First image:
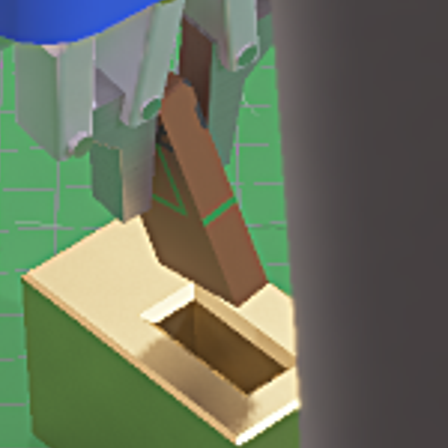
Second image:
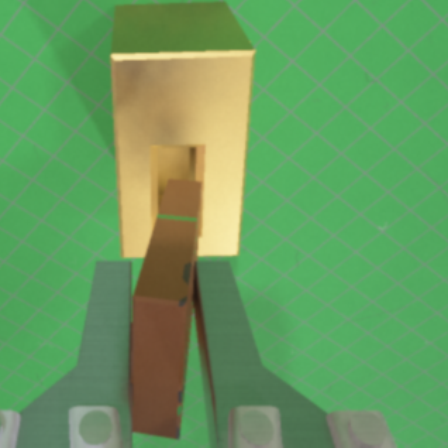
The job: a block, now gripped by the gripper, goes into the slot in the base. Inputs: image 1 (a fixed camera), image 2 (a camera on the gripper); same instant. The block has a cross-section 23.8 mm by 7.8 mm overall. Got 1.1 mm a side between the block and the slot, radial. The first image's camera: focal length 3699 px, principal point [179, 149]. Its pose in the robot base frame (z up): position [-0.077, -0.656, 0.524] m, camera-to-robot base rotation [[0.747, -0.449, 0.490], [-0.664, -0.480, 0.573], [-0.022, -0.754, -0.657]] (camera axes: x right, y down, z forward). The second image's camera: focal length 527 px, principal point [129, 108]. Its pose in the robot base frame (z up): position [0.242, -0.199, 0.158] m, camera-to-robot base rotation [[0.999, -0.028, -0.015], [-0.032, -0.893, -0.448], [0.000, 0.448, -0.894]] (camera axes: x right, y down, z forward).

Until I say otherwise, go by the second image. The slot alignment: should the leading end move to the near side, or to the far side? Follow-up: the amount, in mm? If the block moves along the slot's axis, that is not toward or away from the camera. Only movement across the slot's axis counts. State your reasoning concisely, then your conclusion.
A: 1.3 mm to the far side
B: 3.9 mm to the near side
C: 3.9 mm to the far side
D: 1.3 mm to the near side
The second image: leading end at [182, 226], slot at [177, 193]
The first image: leading end at [214, 275], slot at [220, 338]
Let g be the gap along the axis, d the offset away from the second image's camera, and s the offset to the right in the second image
s ≈ 0.3 mm
In the second image it looks 7.8 mm out along the axis: 0.59 g + 0.81 d = 7.8
In the first image it looks 11.6 mm out along the axis: 0.72 g - 0.46 d + 0.52 s = 11.6
Solving: g = 15.0 mm, d = -1.3 mm
Answer: A

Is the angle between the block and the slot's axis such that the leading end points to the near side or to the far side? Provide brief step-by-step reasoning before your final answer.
If it were straight, the block would be seen about 40° from end-on
It's seen about 26° from end-on
Its tail end leans 40 - 26 = 14° to the near side, so its leading end points to the far side
Answer: far side
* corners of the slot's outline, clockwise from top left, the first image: [153, 315], [193, 290], [287, 361], [247, 387]
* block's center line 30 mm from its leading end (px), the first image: [164, 152]
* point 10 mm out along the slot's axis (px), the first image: [219, 299]
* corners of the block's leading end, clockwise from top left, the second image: [170, 180], [199, 182], [195, 271], [166, 268]
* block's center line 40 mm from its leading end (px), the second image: [163, 333]
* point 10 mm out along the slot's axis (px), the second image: [180, 217]
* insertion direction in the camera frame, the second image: [0.00, -0.45, 0.89]
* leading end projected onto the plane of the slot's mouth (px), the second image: [177, 189]
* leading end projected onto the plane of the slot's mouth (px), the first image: [215, 334]
